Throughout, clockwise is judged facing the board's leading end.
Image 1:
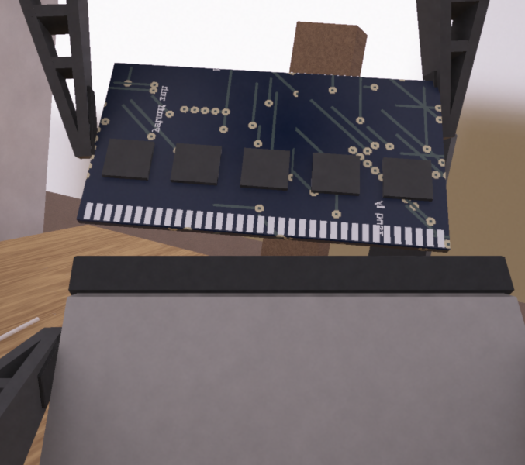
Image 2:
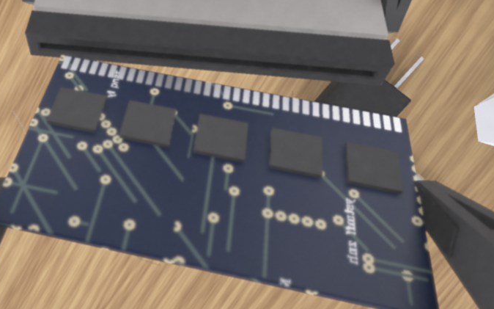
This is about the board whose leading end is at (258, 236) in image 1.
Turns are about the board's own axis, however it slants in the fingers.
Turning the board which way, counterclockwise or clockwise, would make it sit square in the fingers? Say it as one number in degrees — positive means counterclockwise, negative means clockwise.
-4

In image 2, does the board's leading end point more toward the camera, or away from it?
Away
